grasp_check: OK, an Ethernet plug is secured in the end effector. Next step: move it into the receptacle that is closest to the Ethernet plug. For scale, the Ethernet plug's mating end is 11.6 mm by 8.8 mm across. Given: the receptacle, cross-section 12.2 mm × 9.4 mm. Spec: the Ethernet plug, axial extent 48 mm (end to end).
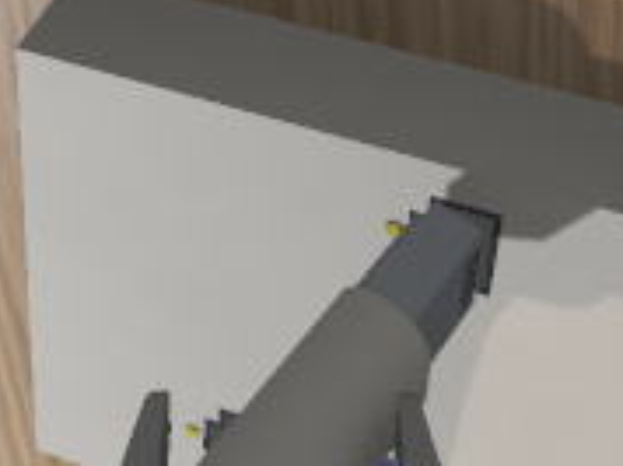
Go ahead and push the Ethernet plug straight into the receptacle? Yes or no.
No. Swing the Ethernet plug's tail end 21 degrees to the right, pivoting on its leading end. Shift the Ethernet plug 4 mm further from the camera. Then push it straight in.
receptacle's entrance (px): (460, 246)
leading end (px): (455, 250)
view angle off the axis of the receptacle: 50 degrees
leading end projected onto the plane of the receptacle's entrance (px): (461, 219)
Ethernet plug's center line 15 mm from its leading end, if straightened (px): (431, 369)
